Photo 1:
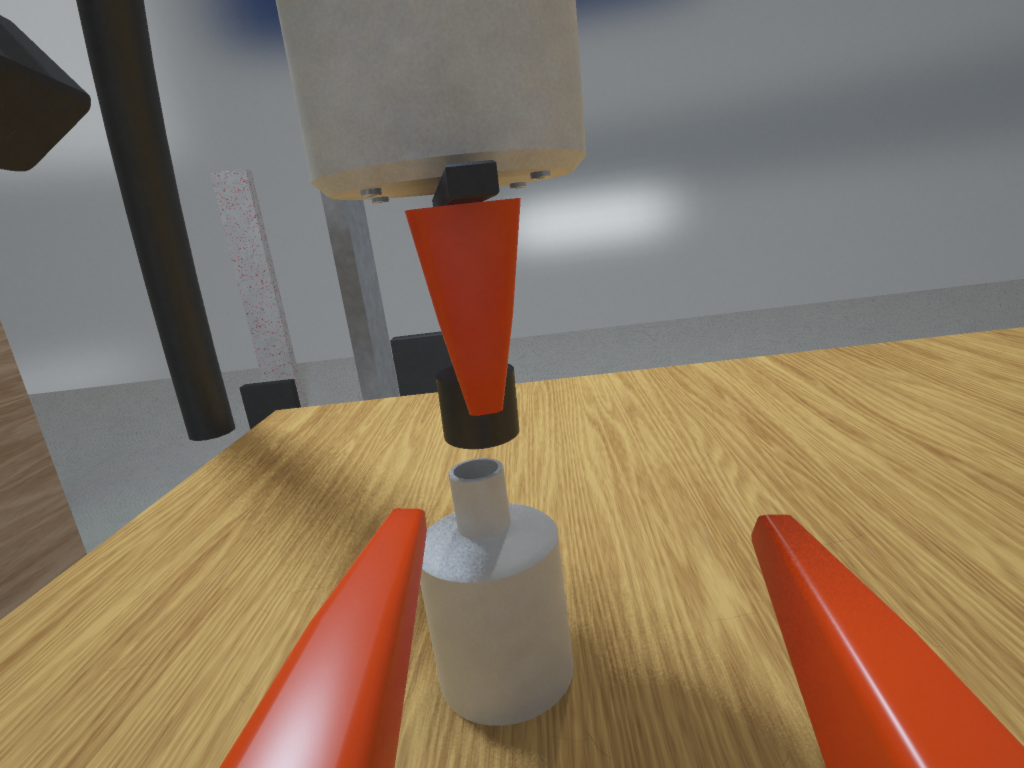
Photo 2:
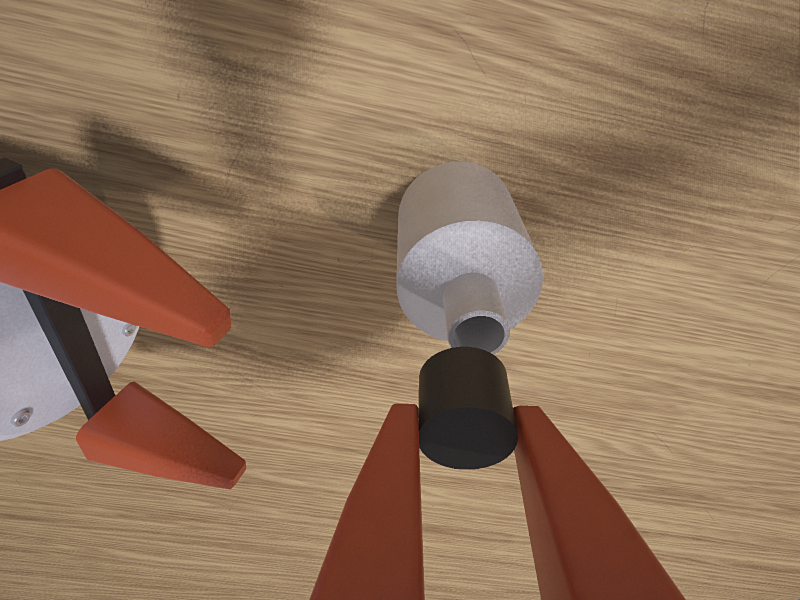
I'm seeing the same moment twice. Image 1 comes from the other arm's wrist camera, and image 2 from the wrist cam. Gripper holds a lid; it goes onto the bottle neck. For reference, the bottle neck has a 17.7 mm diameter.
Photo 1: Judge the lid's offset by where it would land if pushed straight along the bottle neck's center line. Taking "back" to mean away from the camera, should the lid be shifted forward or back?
back
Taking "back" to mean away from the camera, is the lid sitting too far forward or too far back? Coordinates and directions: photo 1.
too far forward
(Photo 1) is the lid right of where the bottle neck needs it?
yes
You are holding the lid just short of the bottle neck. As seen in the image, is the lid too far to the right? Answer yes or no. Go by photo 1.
Yes
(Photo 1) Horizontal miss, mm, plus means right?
3.5 mm
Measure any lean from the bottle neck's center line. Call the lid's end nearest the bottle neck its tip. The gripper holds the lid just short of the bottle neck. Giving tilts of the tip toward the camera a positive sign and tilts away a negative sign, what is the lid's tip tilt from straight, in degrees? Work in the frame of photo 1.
-2.3°
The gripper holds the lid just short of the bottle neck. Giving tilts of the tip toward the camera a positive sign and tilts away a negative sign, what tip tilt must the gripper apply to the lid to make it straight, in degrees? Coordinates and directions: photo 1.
+2.3°
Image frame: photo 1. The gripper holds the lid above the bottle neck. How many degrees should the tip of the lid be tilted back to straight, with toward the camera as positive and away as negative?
+2.3°
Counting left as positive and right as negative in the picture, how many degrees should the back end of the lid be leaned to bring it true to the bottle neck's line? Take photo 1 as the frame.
1.9°
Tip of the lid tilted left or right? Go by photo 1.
Left
